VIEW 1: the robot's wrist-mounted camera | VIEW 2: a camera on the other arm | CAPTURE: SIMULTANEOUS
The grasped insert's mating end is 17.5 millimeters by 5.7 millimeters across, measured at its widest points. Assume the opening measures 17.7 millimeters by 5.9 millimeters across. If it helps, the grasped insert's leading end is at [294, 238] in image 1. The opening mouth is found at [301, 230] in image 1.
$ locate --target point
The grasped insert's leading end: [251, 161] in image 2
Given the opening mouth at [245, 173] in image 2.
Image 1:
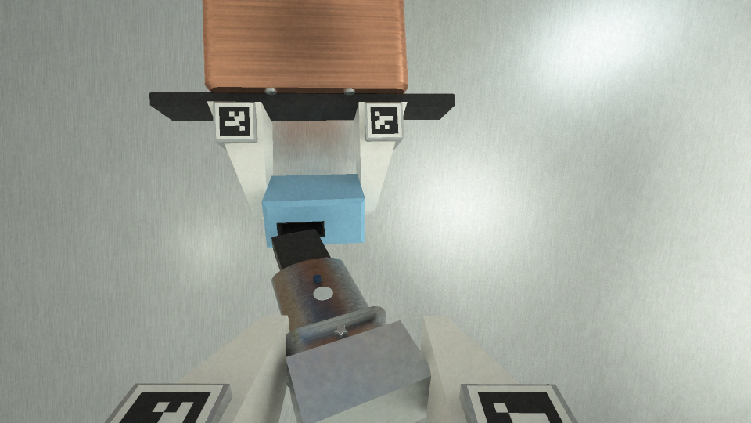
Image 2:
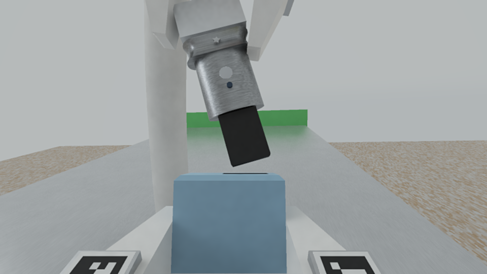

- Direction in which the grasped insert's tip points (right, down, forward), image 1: [-0.41, -0.47, 0.78]
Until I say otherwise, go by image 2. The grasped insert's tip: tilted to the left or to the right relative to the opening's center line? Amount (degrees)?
Right, 16°
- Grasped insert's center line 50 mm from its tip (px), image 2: [221, 61]
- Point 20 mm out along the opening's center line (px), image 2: [245, 127]
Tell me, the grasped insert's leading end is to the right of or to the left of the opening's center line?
Right
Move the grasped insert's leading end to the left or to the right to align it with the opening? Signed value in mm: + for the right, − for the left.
-3
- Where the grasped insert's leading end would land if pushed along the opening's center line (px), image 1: [294, 232]
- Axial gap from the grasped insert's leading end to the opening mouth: 5 mm
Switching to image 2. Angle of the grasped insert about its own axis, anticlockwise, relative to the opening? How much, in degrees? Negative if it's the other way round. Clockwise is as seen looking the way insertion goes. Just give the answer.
1
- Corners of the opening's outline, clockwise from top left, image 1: [278, 224], [322, 222], [322, 235], [279, 237]
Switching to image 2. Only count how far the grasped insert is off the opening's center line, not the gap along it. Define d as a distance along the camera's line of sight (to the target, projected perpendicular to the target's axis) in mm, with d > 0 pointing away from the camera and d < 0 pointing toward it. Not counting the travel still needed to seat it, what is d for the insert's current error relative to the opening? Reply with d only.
1
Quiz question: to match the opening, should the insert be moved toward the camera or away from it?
Toward it
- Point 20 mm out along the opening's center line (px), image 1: [298, 254]
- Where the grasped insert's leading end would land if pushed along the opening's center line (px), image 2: [251, 173]
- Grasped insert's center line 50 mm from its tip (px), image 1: [333, 328]
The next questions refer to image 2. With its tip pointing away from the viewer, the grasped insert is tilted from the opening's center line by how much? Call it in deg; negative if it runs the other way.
-6
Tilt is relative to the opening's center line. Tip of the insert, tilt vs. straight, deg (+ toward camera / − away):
6°
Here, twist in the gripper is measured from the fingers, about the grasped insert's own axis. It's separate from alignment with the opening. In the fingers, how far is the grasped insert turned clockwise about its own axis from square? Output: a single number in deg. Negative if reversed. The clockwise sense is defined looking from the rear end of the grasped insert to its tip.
2
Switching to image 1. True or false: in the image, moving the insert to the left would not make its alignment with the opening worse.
False
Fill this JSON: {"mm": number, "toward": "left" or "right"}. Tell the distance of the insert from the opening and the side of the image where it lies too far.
{"mm": 2, "toward": "left"}
